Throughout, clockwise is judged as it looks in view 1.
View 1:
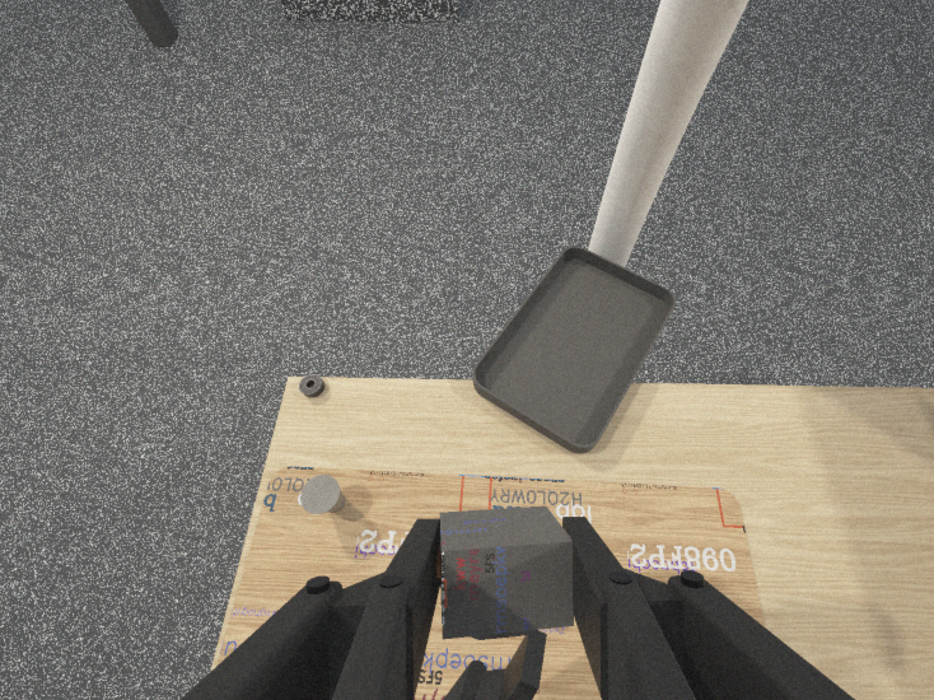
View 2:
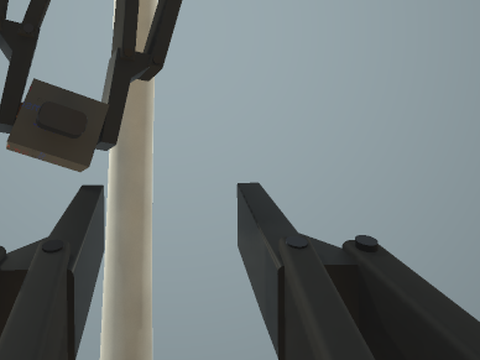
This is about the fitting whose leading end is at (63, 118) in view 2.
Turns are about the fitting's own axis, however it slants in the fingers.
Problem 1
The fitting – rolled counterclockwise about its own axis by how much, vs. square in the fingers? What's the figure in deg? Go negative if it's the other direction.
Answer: 8

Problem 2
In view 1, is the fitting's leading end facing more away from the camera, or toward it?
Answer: Away
